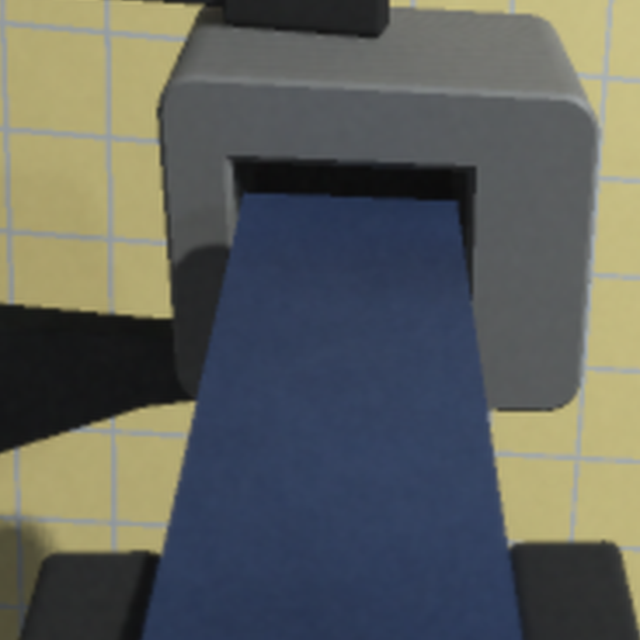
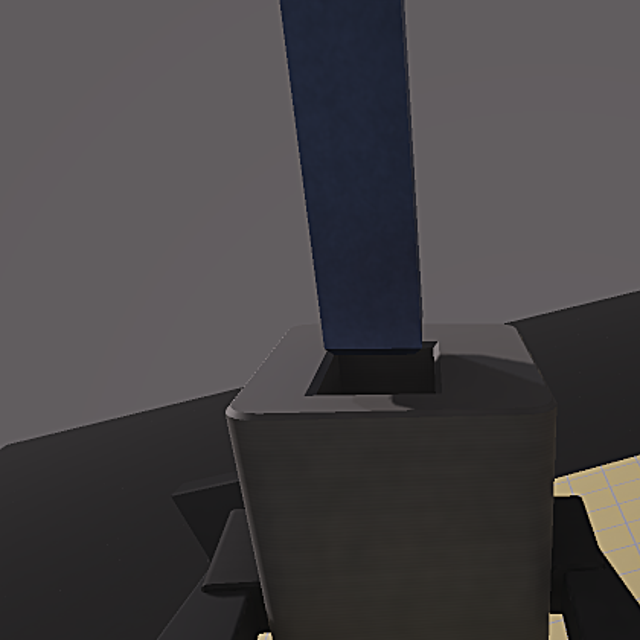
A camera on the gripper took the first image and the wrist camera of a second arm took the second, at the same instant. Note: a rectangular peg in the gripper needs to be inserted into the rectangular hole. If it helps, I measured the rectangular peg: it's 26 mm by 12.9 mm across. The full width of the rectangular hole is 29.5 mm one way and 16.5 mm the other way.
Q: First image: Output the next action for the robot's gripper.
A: It's lined up and straight, so guide it straight in.
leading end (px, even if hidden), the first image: (351, 245)
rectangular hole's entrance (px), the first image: (352, 232)
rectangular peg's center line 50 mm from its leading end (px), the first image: (346, 405)
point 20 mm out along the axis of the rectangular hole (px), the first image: (350, 285)
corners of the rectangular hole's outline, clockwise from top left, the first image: (231, 162), (468, 173), (465, 297), (237, 290)
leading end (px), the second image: (379, 335)
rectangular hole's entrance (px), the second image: (380, 364)
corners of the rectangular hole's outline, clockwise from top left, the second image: (336, 343), (433, 342), (435, 391), (312, 393)
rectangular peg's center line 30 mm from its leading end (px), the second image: (358, 102)
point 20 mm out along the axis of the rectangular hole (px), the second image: (367, 223)
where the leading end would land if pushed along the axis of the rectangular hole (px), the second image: (382, 364)
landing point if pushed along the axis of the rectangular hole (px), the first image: (352, 234)

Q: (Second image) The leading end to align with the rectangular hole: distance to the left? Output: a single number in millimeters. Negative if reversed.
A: 0.3

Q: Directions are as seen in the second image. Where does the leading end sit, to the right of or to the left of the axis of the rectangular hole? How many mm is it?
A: right, 0.3 mm
